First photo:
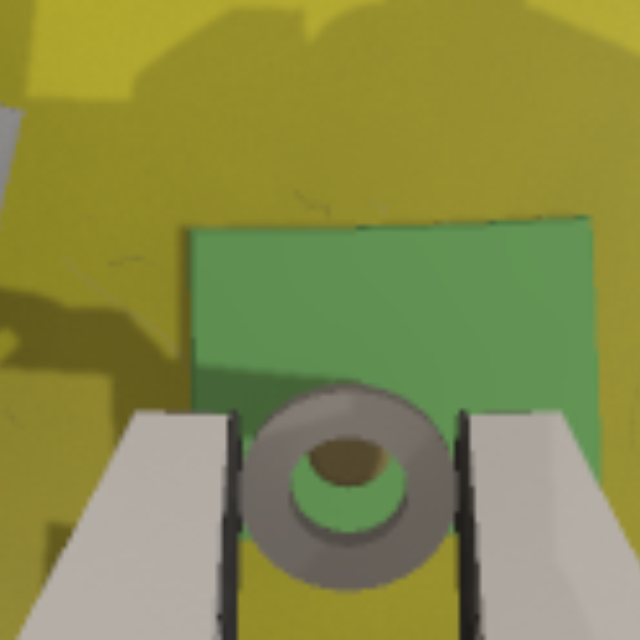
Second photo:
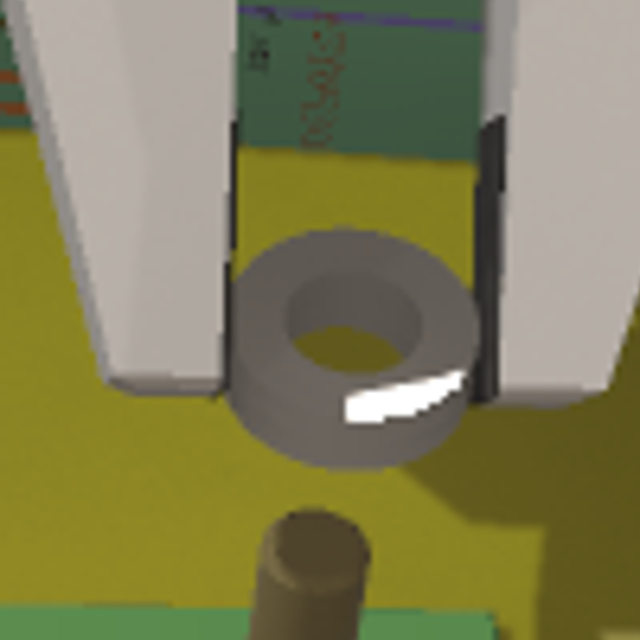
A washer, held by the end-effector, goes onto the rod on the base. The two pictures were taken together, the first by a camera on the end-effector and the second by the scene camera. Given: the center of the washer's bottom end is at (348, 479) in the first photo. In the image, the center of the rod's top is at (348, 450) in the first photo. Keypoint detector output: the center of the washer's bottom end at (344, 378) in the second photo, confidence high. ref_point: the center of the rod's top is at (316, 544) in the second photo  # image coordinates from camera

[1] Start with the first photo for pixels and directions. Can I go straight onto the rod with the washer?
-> Not yet. Shift the washer 0.6 mm down in the image. Then guide it straight on.

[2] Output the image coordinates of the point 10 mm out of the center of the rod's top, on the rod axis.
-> (348, 470)

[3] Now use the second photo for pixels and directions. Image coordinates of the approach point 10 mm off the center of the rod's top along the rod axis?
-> (331, 446)

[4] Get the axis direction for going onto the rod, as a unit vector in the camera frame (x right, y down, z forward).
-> [0.01, 0.62, 0.79]

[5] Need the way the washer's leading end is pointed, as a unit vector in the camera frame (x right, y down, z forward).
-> [0.00, 0.62, 0.79]

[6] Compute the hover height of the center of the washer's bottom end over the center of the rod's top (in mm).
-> 17.4

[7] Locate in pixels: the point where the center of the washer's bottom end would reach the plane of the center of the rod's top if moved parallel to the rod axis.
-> (317, 551)

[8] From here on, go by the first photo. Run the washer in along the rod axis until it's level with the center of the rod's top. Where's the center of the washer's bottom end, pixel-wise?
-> (348, 444)
